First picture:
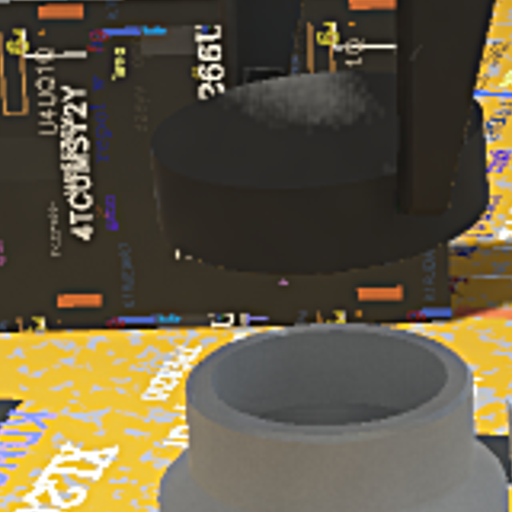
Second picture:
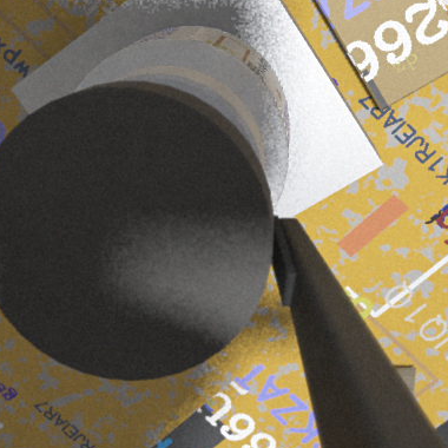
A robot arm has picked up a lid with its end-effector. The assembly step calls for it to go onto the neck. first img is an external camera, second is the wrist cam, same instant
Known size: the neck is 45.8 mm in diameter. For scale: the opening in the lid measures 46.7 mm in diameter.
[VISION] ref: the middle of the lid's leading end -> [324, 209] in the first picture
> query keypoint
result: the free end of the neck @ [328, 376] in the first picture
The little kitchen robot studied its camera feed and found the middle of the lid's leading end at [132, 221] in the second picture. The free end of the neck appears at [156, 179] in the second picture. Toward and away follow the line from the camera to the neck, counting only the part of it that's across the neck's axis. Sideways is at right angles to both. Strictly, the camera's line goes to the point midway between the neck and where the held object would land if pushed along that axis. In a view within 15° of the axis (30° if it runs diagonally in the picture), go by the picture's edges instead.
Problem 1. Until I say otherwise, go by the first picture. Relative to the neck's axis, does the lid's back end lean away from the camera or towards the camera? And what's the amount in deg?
1° towards

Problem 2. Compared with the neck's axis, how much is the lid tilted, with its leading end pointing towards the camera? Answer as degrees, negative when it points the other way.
-1
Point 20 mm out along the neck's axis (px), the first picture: [325, 258]
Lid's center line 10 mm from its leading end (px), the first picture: [318, 149]
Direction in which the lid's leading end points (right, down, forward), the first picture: [0.10, 0.94, 0.34]
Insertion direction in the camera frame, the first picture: [0.04, 0.95, 0.31]
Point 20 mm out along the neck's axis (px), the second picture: [139, 206]
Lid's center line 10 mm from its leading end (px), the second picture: [121, 235]
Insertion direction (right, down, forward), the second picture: [0.21, -0.33, 0.92]
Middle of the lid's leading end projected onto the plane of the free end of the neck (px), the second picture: [157, 181]
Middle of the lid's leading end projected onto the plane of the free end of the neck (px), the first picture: [329, 375]
